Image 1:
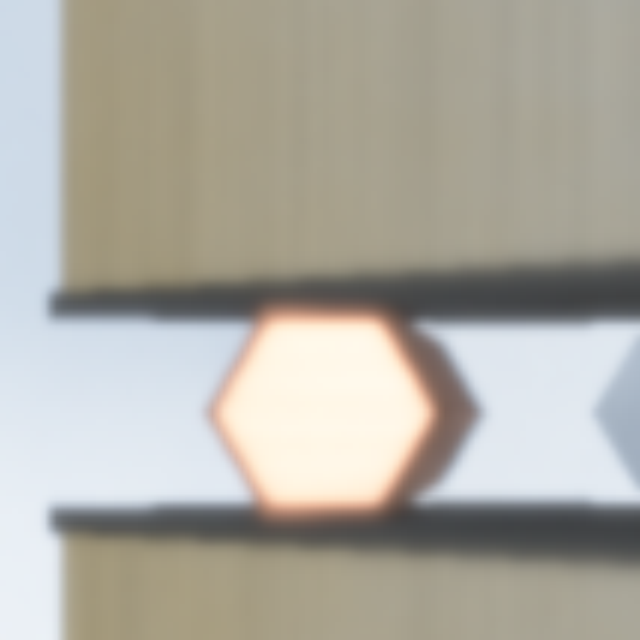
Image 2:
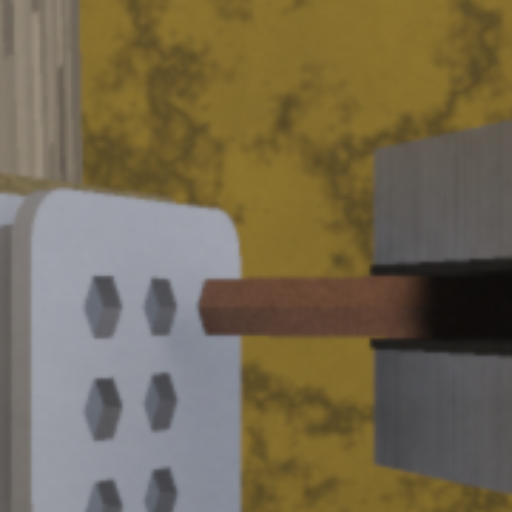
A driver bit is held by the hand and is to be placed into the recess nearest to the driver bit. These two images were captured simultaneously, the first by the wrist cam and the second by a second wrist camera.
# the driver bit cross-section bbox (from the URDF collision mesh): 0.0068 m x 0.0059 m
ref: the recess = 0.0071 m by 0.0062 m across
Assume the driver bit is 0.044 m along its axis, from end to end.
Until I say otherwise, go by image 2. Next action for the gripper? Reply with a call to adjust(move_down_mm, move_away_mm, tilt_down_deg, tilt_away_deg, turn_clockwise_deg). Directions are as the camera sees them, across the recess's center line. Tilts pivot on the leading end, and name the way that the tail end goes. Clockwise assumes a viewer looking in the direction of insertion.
adjust(0.0, 0.0, 0, 0, 0)

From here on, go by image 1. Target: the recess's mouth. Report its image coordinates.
(399, 412)

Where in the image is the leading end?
(392, 412)

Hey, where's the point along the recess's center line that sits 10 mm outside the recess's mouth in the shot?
(388, 413)

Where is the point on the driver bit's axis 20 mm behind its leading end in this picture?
(367, 412)

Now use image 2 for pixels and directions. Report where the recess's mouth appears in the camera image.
(160, 307)

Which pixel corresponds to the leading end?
(210, 307)

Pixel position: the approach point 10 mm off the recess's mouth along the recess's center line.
(243, 306)

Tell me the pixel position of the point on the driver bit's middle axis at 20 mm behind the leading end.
(391, 307)

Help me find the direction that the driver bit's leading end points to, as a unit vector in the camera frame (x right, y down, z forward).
[-0.87, 0.00, 0.49]

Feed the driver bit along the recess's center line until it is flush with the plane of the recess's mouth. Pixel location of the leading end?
(160, 307)

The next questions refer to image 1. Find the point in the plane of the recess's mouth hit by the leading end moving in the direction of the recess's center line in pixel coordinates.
(399, 412)
